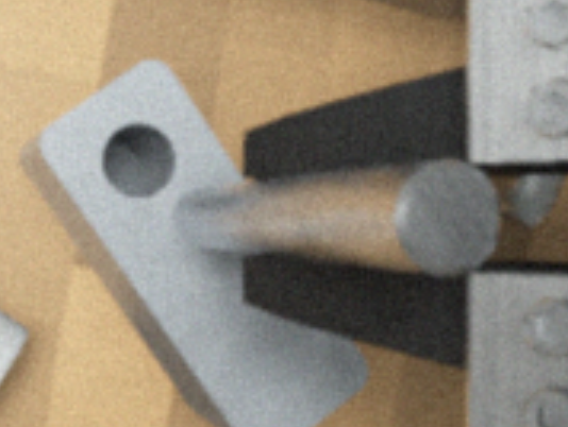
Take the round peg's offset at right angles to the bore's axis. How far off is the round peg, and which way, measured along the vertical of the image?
8.6 mm toward the bottom
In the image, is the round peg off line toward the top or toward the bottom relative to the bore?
Toward the bottom
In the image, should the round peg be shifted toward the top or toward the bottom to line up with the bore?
Toward the top
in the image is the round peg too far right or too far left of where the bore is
too far right
